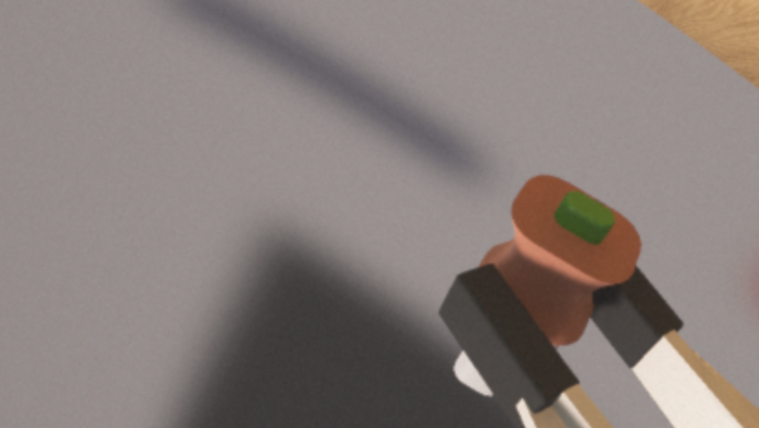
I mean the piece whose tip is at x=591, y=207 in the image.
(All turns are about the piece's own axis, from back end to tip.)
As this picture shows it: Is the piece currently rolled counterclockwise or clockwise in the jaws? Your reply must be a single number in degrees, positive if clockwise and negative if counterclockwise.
-31
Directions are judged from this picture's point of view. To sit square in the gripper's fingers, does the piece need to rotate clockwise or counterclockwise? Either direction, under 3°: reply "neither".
clockwise
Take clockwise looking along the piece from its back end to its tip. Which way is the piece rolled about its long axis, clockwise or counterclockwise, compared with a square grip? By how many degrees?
31° clockwise
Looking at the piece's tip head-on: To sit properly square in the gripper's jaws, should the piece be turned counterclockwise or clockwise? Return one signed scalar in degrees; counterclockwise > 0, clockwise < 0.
-31
